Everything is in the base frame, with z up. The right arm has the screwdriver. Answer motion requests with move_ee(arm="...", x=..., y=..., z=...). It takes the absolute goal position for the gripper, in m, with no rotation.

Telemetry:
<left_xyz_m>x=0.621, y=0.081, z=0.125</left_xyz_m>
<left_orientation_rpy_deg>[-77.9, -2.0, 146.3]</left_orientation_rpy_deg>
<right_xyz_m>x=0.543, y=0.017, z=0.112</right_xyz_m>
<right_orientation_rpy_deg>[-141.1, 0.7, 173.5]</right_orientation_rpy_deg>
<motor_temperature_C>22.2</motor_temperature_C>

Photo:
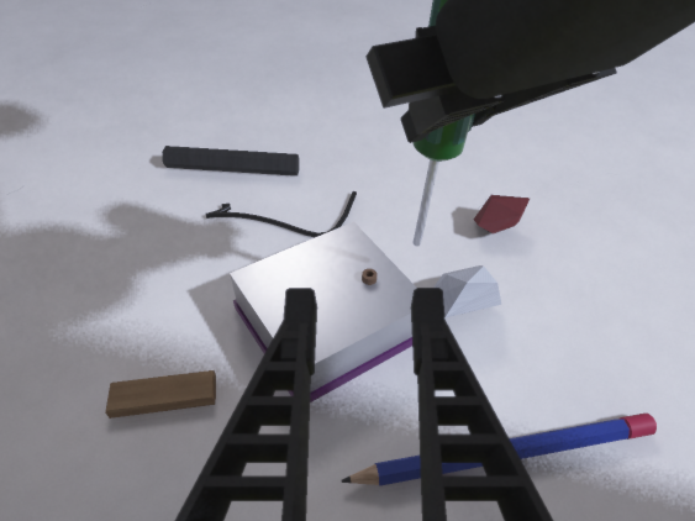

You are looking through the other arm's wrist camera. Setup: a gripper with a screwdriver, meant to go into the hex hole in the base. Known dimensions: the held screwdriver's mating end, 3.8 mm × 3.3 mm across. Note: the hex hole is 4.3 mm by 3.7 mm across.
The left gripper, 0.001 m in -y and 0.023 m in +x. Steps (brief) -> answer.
Now at x=0.621, y=0.081, z=0.125
Move by x=0.023, y=-0.001, z=0.000
x: 0.621 + 0.023 = 0.644
y: 0.081 - 0.001 = 0.080
z: 0.125 + 0.000 = 0.125
Answer: move_ee(arm="left", x=0.644, y=0.080, z=0.125)
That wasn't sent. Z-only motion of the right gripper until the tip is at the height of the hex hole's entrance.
move_ee(arm="right", x=0.543, y=0.017, z=0.095)
